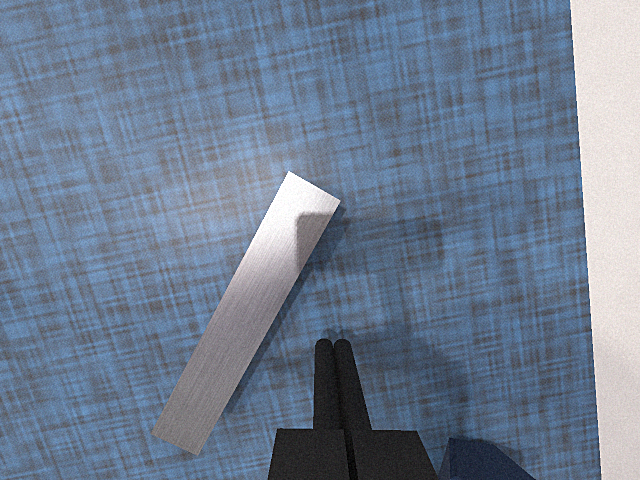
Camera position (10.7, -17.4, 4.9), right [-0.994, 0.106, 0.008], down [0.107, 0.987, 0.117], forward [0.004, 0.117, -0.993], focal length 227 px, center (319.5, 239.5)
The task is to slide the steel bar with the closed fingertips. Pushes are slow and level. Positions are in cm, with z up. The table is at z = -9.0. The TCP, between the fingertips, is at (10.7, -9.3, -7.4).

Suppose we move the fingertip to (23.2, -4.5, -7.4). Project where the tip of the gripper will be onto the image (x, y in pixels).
(137, 448)

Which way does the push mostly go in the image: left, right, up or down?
left

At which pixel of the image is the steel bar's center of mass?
(248, 312)

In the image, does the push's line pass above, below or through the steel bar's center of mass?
Below it

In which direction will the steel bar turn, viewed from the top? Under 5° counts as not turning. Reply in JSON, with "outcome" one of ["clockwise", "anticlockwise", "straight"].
{"outcome": "clockwise"}

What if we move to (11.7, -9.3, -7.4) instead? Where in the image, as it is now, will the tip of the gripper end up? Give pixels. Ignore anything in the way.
(316, 354)
